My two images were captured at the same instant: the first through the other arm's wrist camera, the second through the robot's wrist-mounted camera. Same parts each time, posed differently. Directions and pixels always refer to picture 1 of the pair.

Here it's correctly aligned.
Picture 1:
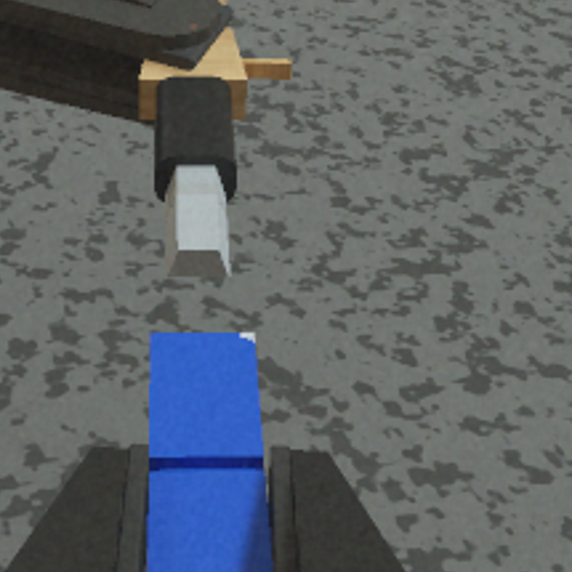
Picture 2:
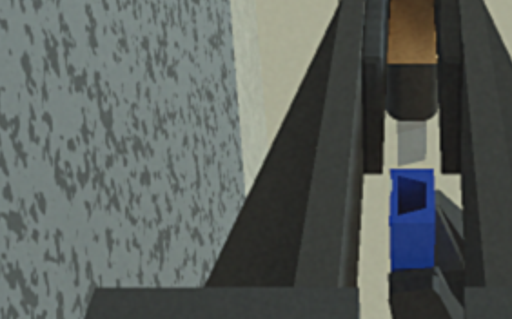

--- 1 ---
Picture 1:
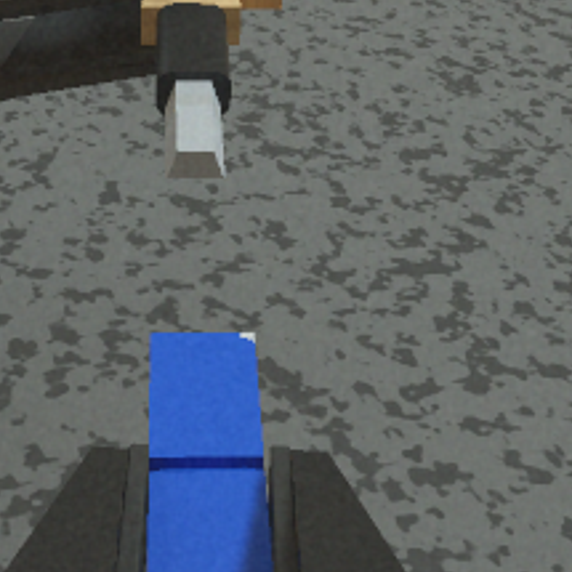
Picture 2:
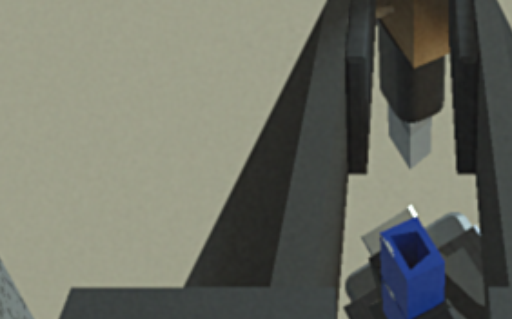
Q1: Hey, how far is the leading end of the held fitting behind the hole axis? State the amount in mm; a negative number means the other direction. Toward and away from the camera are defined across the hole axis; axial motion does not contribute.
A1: 0
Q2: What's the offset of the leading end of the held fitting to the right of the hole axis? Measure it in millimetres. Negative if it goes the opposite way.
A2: 0
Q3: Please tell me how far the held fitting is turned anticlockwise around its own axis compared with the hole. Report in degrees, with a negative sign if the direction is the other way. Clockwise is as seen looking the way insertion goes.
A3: 0
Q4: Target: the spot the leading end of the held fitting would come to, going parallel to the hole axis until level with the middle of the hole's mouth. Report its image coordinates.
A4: (202, 357)

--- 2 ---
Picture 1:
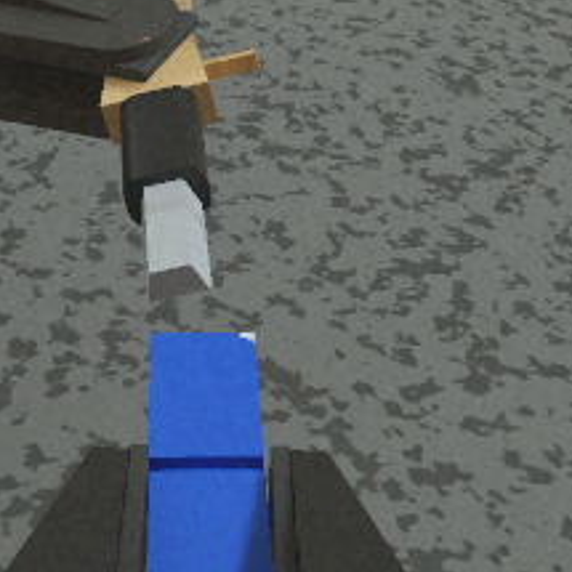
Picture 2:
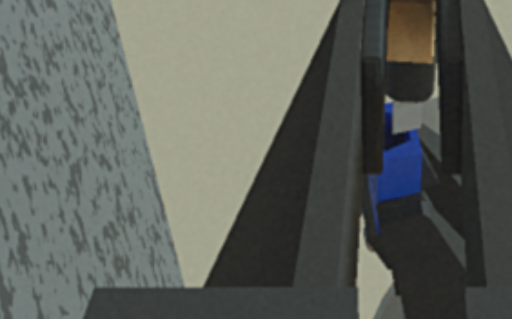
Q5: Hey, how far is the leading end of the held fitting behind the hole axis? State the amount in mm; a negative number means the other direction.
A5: -2
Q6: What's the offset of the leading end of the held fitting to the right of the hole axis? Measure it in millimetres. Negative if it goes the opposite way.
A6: -2
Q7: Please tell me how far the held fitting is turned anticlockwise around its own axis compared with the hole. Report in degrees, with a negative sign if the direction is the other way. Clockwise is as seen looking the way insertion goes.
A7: -14
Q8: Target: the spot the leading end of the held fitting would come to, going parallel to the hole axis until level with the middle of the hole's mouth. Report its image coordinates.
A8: (175, 346)

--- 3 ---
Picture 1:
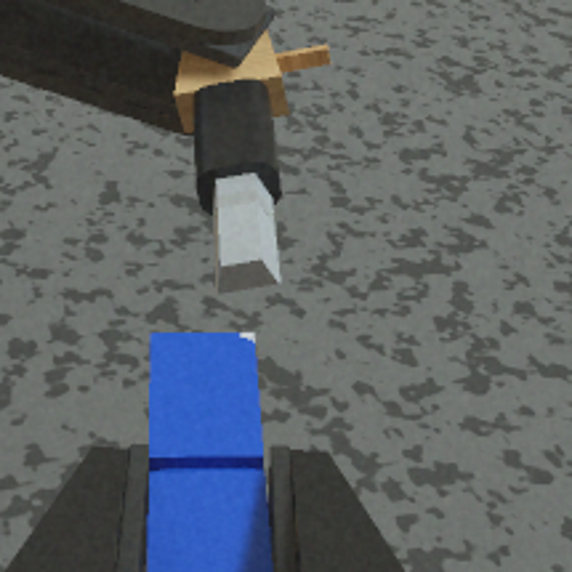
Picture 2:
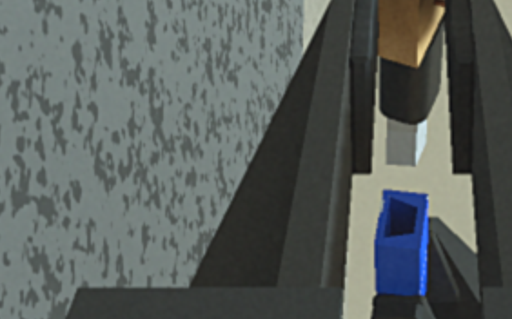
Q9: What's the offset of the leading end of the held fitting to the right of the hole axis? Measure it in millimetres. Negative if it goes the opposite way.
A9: +5
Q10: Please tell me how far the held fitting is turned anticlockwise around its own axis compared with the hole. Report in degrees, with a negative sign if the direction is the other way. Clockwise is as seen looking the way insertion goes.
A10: -13
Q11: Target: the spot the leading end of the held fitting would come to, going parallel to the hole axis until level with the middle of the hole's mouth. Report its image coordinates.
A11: (250, 355)

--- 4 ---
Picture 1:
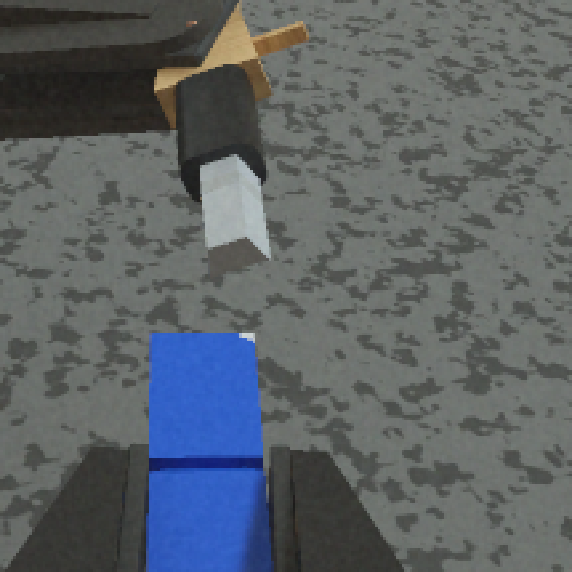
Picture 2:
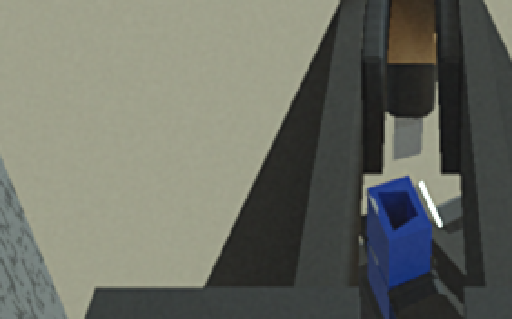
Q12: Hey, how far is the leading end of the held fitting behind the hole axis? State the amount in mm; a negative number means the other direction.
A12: -2
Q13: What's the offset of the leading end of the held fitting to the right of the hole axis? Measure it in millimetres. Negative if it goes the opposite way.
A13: +4
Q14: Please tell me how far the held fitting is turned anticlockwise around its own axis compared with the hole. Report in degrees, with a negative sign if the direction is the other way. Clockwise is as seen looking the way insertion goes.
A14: -21
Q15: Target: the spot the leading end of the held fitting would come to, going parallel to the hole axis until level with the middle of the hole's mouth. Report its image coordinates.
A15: (238, 339)
